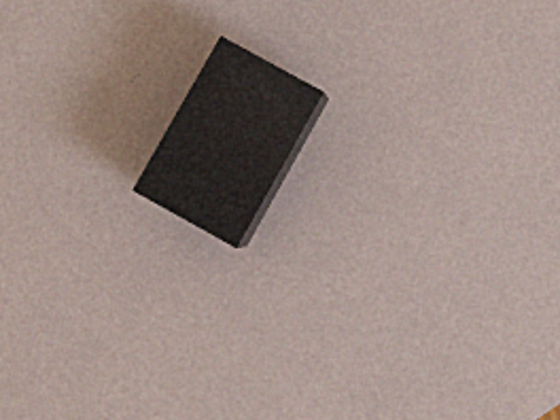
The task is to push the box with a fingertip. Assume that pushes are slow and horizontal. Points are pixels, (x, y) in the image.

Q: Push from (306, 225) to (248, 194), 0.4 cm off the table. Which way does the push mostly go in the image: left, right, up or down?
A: left

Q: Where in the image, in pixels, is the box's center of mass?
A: (234, 143)

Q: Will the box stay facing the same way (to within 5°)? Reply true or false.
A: false
